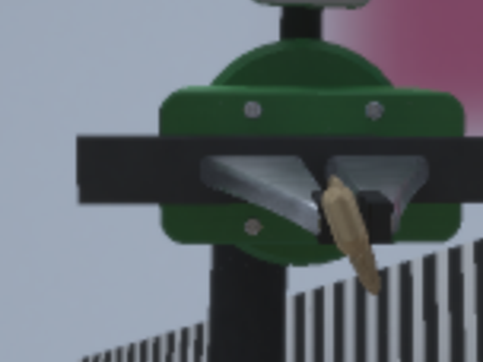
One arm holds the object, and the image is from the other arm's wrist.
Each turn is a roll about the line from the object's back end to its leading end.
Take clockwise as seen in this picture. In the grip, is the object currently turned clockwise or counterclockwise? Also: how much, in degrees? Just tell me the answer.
20 degrees counterclockwise
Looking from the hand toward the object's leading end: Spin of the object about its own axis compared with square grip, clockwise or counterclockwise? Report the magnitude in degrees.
20 degrees clockwise
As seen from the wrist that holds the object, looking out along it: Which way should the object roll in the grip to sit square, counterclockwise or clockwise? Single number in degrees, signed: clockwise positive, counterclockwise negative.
-20
